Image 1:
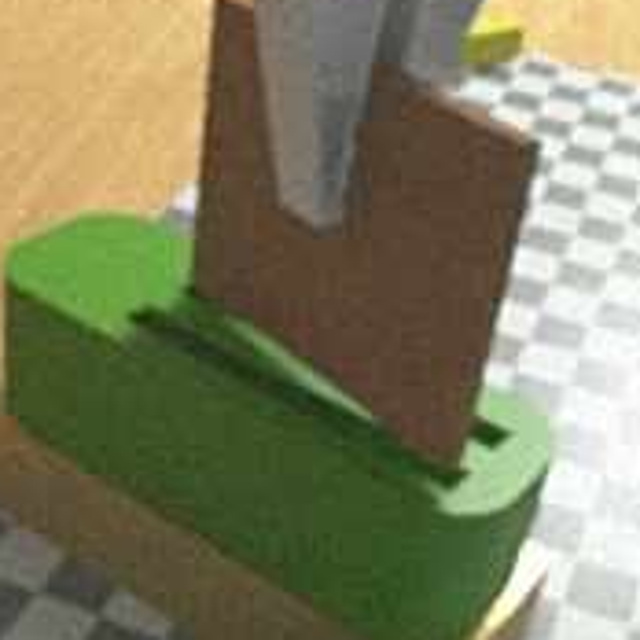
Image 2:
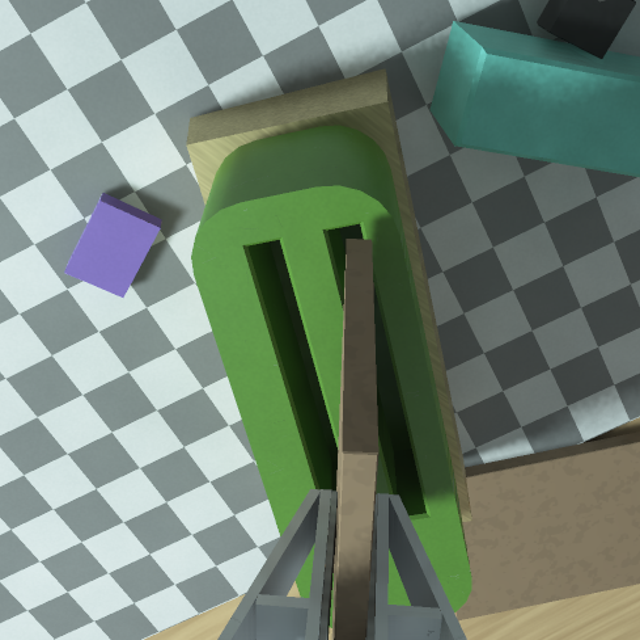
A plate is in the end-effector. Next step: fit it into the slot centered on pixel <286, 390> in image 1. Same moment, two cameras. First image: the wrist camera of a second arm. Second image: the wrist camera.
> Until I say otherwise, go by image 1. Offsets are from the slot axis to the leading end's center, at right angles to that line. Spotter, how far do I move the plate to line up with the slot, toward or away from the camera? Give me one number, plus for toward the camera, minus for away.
+4 mm

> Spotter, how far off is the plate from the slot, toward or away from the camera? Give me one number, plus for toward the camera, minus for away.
-4 mm

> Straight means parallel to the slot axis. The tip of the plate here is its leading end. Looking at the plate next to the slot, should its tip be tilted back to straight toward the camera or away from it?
Its tip should be tilted back away from the camera.

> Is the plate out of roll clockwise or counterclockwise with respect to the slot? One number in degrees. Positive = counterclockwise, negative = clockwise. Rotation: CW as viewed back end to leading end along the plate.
-14

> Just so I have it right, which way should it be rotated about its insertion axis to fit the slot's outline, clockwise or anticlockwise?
Anticlockwise

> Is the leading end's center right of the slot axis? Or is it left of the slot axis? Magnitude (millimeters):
4 mm right

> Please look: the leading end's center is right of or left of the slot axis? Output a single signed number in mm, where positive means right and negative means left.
4

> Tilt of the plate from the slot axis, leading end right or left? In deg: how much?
0°
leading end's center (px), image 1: (314, 364)
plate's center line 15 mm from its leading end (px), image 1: (326, 290)
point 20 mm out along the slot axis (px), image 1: (302, 291)
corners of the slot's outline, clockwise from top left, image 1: (124, 316), (146, 304), (468, 472), (450, 489)
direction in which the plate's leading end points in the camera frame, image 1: [-0.14, 0.83, 0.54]
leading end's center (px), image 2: (351, 395)
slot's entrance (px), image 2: (381, 385)
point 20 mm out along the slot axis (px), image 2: (386, 453)
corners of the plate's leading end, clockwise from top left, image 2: (346, 238), (371, 239), (356, 525), (335, 524)
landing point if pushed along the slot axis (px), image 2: (351, 385)
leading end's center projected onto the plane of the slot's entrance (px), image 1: (311, 380)
